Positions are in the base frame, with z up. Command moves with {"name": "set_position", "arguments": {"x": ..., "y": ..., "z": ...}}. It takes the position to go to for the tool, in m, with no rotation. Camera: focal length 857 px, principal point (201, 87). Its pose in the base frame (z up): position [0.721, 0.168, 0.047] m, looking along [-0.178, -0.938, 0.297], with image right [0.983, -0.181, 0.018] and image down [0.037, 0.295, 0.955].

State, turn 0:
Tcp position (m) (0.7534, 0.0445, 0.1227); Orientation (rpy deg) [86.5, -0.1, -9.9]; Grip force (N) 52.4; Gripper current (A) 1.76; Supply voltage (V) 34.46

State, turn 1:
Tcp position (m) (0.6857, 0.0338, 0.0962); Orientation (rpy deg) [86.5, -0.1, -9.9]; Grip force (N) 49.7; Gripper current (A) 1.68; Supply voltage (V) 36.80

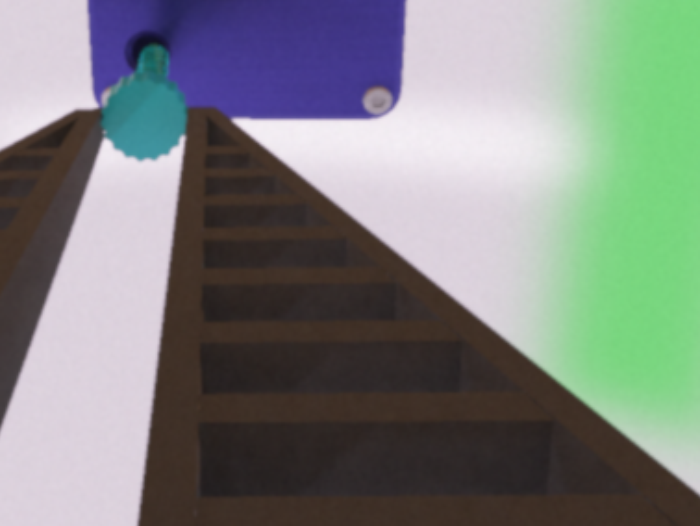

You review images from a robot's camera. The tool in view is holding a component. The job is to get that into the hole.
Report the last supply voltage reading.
36.80 V
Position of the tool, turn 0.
(0.7534, 0.0445, 0.1227)
